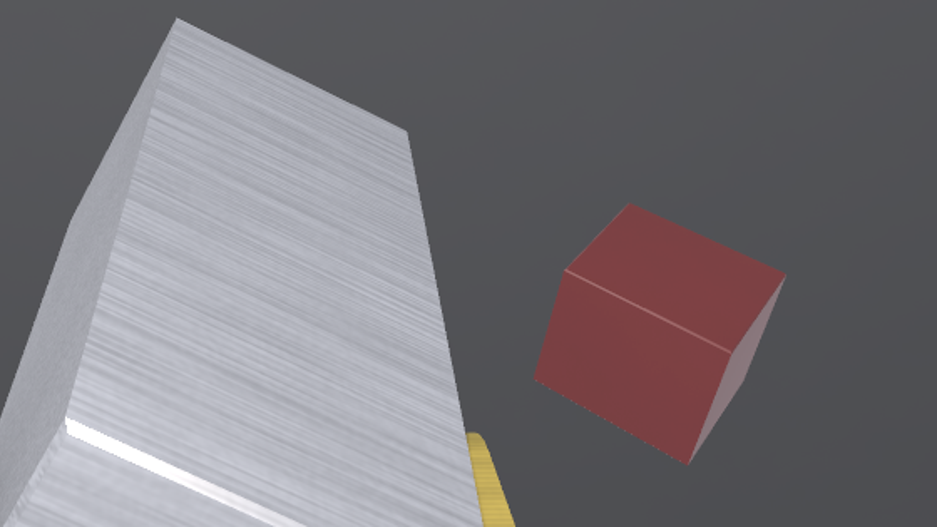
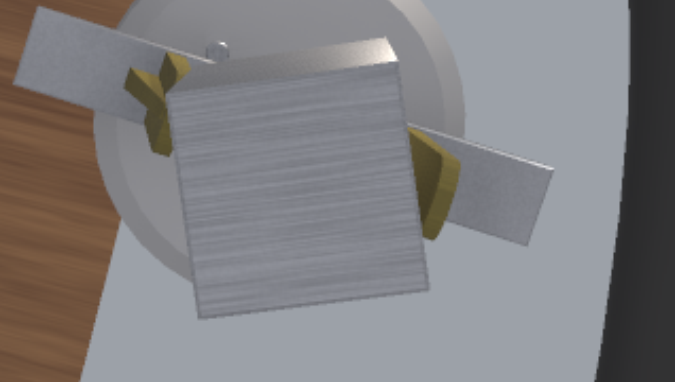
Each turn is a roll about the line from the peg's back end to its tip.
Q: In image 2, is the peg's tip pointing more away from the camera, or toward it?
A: toward
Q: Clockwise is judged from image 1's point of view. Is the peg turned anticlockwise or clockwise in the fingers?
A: clockwise
